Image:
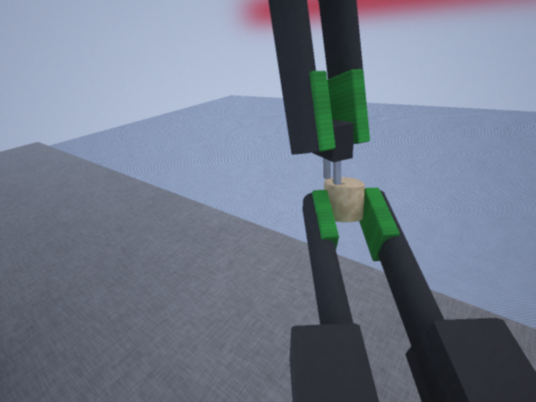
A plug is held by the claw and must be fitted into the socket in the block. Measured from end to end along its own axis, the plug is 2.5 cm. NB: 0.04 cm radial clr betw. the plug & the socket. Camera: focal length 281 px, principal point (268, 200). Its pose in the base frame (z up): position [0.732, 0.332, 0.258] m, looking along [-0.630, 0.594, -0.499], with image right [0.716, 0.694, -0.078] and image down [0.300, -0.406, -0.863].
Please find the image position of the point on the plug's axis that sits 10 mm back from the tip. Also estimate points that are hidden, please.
(331, 158)
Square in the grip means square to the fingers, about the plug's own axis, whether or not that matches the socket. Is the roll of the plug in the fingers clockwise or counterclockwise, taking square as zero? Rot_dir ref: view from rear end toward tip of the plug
Clockwise
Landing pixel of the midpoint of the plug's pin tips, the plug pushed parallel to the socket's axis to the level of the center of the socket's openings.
(331, 186)
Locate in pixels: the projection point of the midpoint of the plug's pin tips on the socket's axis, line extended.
(338, 176)
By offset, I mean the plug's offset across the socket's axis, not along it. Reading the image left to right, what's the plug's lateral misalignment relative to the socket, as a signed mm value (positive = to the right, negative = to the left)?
-2.6 mm
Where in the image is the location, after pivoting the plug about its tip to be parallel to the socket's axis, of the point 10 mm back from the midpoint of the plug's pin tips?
(332, 157)
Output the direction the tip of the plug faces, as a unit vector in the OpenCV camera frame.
[0.11, 0.91, 0.41]
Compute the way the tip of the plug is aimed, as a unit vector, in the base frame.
[0.09, -0.05, -0.99]
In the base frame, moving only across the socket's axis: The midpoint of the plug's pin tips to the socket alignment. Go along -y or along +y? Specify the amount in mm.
10.4 mm +y
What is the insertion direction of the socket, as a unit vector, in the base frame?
[0.15, -0.20, -0.97]
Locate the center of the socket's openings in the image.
(337, 181)
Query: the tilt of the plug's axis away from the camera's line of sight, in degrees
69.1
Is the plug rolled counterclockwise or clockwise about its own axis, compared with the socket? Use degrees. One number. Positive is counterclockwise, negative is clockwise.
18.5
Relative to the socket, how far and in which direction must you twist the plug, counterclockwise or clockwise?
Twist it 18.5° clockwise.
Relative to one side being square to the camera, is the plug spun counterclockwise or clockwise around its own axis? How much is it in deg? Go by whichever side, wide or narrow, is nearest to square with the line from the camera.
30.7° counterclockwise
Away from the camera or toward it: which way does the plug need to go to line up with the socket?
away
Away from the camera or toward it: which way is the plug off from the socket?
toward
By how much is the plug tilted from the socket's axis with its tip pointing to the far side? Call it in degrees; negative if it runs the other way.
9.4
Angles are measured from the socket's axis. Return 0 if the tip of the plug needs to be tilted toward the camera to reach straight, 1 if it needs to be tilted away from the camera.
0
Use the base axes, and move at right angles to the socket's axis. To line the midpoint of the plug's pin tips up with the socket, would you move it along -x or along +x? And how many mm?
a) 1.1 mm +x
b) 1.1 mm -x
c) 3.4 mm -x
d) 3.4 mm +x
c
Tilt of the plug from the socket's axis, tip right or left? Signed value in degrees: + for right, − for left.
1.6
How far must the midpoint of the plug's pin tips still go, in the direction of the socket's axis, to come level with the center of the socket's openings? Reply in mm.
2.6 mm
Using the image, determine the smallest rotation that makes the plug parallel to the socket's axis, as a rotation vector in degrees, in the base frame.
[-9, -4, -1]
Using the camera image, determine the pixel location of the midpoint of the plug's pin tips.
(332, 180)
